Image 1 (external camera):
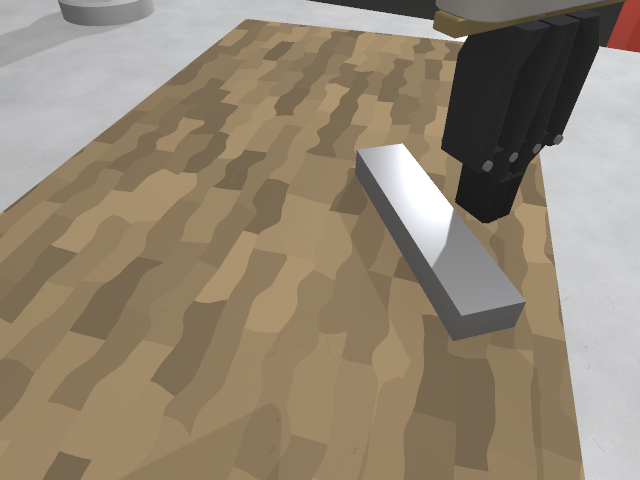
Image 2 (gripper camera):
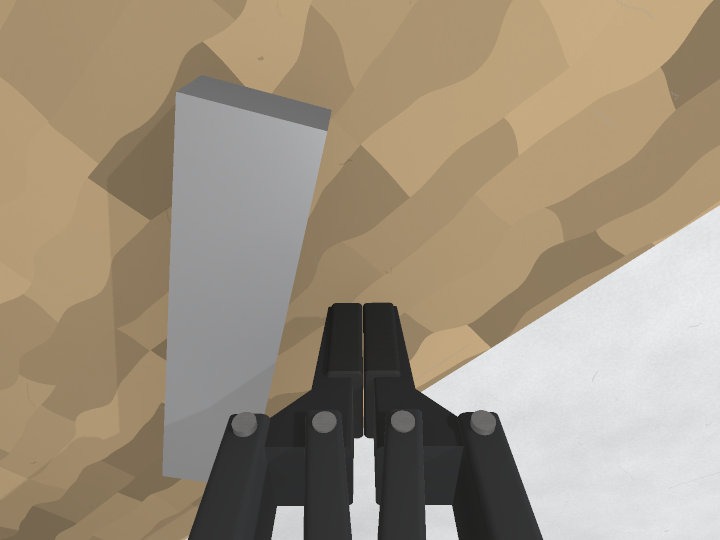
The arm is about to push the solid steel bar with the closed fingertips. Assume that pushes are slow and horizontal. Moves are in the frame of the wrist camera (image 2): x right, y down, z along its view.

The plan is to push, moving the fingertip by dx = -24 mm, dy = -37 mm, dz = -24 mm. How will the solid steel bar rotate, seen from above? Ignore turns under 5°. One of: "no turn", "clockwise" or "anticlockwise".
anticlockwise
